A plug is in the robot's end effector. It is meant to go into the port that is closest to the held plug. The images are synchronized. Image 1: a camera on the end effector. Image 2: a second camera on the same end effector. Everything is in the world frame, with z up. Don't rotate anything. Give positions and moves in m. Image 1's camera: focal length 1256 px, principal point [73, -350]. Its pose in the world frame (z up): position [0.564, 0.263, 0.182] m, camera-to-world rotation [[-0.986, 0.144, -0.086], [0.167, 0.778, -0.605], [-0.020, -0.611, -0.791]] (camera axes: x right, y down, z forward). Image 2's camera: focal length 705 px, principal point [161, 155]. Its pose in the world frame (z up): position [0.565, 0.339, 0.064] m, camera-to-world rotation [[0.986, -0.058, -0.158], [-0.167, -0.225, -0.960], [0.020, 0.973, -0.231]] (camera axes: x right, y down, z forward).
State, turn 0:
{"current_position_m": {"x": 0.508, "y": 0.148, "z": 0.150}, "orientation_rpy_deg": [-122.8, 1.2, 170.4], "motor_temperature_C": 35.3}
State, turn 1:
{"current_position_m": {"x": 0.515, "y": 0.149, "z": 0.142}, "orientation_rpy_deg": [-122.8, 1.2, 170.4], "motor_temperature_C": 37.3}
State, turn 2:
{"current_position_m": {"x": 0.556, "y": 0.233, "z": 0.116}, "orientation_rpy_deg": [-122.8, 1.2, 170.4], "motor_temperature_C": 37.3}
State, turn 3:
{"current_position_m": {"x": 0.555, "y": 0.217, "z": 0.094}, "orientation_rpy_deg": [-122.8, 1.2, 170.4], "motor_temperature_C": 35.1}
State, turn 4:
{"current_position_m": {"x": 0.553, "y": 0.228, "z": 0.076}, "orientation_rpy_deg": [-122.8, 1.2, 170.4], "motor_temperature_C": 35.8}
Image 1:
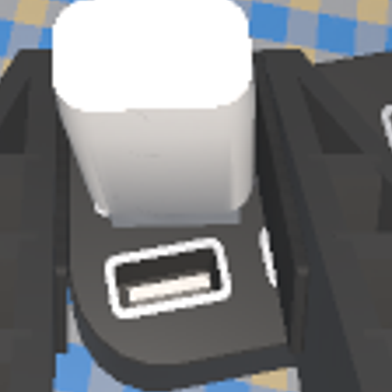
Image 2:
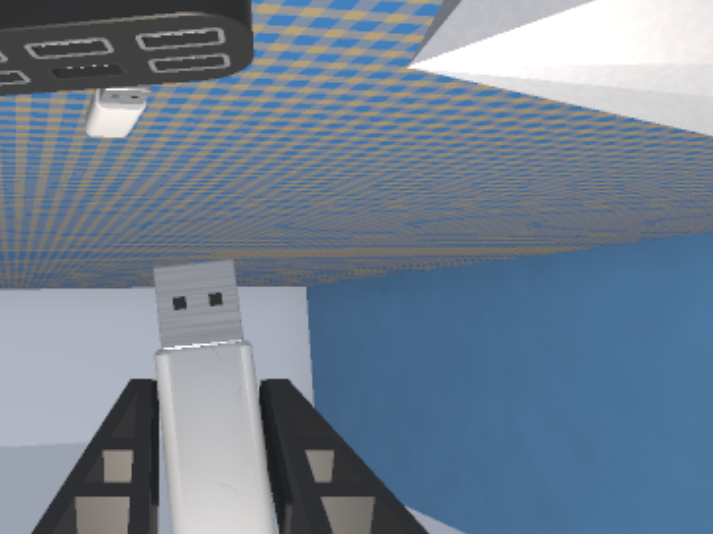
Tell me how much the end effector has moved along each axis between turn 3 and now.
{"x": -0.002, "y": 0.011, "z": -0.018}

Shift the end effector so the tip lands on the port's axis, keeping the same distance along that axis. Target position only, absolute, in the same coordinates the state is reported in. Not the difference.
{"x": 0.552, "y": 0.228, "z": 0.076}
